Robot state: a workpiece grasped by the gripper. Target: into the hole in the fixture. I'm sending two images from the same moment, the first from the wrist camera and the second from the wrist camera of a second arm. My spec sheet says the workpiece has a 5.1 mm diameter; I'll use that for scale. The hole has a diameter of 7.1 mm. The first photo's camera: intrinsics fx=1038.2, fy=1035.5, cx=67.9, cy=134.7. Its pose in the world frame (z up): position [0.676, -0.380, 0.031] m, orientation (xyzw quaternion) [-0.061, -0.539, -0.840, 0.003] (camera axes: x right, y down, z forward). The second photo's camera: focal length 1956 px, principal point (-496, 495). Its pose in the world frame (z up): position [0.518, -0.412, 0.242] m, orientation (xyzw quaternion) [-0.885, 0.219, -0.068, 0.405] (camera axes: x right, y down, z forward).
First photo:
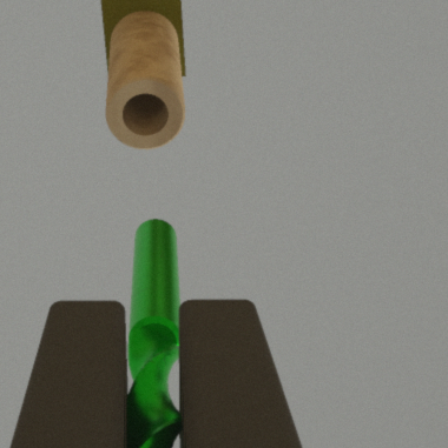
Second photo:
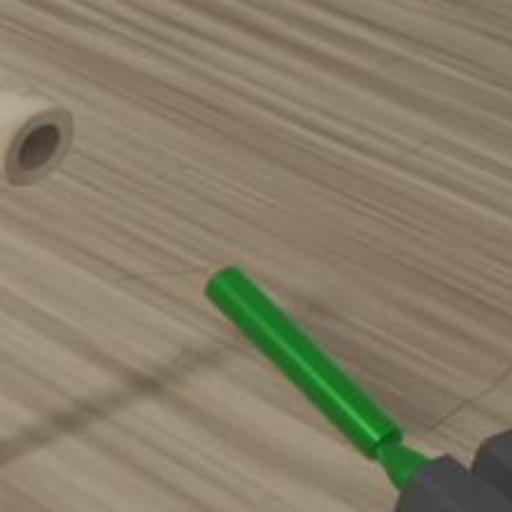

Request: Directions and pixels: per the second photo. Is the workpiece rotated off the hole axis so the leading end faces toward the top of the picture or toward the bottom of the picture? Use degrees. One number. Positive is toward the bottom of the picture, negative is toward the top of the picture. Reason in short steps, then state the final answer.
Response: Leading end at (218, 279)
30 mm back along its center line: (386, 446)
If it were straight, that would be at (401, 410)
The difference has a component of 38.3 px toward the bottom of the picture
At about 9.11 px/mm, that's 38.3 / 9.11 = 4.2 mm
Its back end leans asin(4.2 / 30) = 8° that way, so its leading end points toward the top of the picture
Final answer: -8
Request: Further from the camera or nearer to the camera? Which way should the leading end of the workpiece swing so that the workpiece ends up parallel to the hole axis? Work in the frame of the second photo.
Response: Further
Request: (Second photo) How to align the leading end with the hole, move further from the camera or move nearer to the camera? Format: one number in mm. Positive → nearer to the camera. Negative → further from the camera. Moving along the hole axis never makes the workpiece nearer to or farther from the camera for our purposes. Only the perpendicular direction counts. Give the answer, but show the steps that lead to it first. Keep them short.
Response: The second photo: leading end at (218, 279), hole at (39, 147)
The first photo: leading end at (155, 237), hole at (145, 114)
Let g be the gap along the axis, d the offset away from the second photo's camera, and s the offset downward in the second photo
s ≈ 0.2 mm
In the second photo it looks 27.5 mm out along the axis: 0.77 g + 0.64 d = 27.5
In the first photo it looks 15.1 mm out along the axis: 0.4 g - 0.57 d - 0.72 s = 15.1
Solving: g = 36.6 mm, d = -1.1 mm
Final answer: -1.1
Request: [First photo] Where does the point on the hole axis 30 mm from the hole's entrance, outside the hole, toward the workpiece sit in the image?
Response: (146, 207)
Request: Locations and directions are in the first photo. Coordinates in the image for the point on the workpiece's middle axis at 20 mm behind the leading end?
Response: (155, 300)
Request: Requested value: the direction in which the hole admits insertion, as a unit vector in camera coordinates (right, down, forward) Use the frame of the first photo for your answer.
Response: [0.06, -0.42, 0.91]
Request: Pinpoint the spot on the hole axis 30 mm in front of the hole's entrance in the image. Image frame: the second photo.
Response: (188, 254)
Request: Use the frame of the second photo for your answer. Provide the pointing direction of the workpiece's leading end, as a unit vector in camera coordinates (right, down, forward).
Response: [-0.45, -0.71, 0.55]
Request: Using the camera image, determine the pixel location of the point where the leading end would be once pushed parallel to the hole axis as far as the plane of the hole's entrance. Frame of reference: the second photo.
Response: (34, 145)
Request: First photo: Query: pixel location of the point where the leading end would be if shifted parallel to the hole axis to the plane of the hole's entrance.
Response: (152, 117)
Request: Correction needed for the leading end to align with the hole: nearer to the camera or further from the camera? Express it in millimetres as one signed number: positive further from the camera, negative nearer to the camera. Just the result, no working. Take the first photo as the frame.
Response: -0.5
